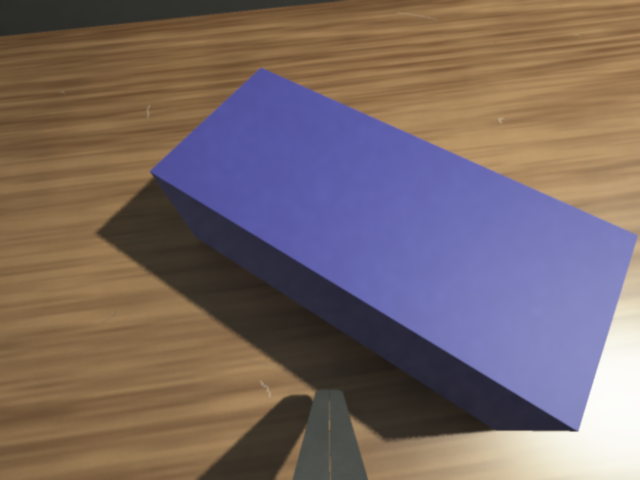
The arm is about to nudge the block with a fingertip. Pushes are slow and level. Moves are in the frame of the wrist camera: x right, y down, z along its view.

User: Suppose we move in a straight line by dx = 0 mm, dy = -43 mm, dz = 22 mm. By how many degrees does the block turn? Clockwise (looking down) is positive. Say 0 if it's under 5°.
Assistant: 13

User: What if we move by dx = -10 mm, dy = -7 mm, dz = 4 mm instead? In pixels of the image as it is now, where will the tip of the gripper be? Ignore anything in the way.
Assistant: [299, 369]

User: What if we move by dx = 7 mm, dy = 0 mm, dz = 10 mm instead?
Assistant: [346, 383]
